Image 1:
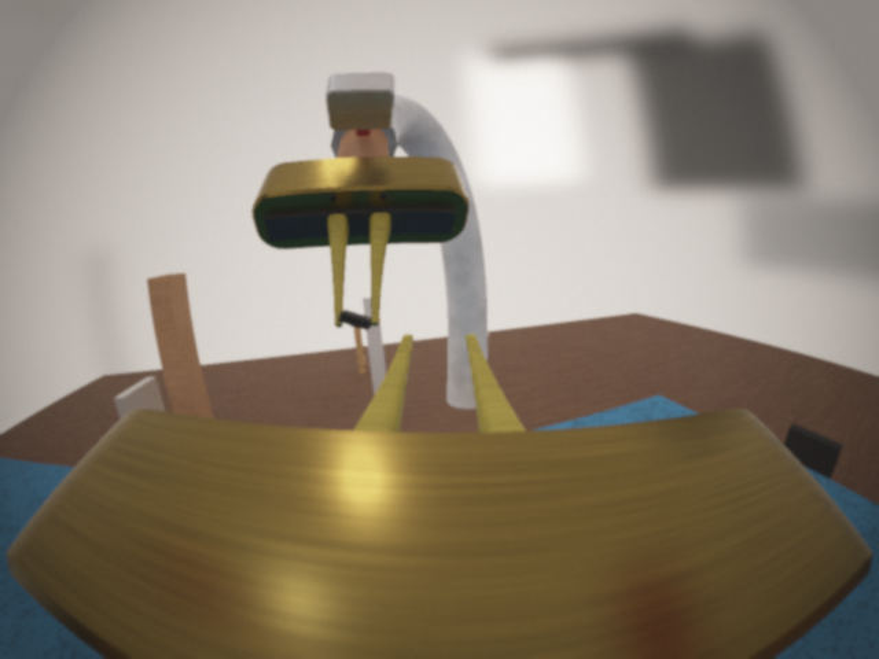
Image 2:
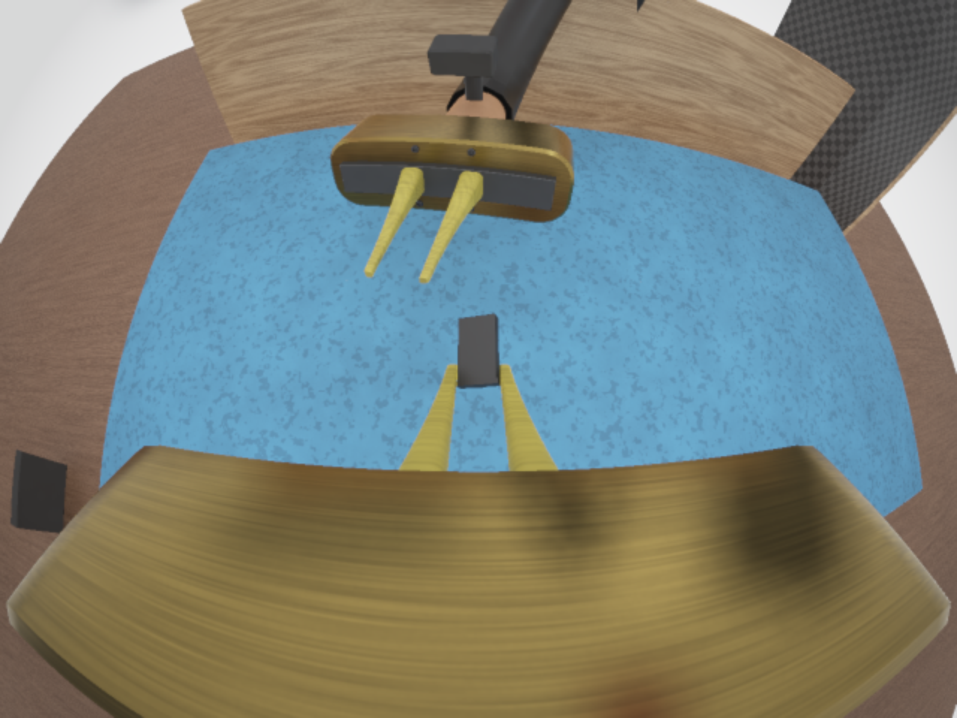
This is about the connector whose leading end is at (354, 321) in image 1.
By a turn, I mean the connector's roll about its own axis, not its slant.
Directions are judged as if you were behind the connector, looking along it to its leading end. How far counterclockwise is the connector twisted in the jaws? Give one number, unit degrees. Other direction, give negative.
+20

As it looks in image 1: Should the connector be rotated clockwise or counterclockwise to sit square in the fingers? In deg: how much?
20° counterclockwise

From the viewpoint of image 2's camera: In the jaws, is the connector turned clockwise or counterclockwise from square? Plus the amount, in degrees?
20° counterclockwise

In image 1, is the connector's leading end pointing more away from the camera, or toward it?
toward
